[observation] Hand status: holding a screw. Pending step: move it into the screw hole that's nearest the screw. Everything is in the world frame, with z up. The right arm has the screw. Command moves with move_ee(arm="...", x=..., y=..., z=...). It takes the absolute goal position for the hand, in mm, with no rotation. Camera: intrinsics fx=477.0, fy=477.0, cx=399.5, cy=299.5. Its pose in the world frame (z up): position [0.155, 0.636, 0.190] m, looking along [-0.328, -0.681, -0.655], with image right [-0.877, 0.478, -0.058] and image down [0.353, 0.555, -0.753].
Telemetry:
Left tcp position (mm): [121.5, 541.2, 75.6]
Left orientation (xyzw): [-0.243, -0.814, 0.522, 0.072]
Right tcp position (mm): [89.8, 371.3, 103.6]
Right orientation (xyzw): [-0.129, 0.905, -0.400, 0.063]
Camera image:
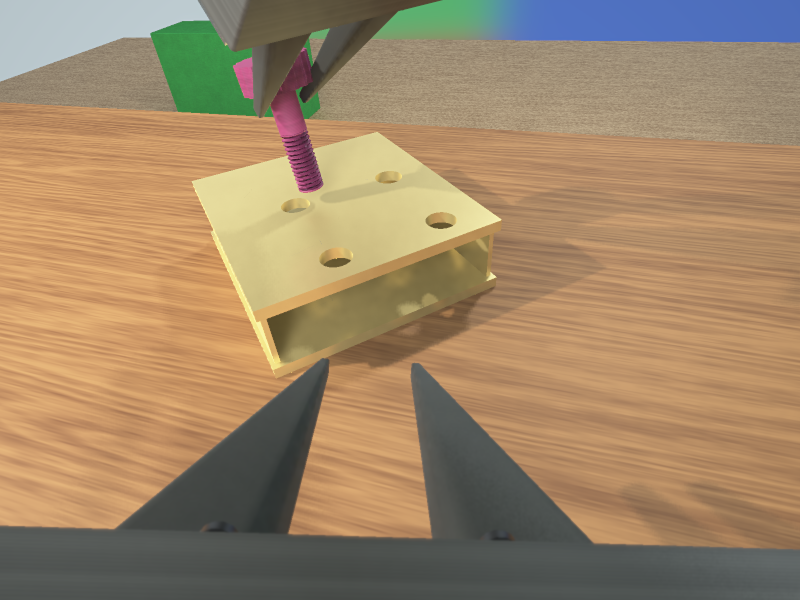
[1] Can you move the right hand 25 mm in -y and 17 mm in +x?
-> move_ee(arm="right", x=106.8, y=346.3, z=103.6)
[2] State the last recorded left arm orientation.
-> [-0.243, -0.814, 0.522, 0.072]
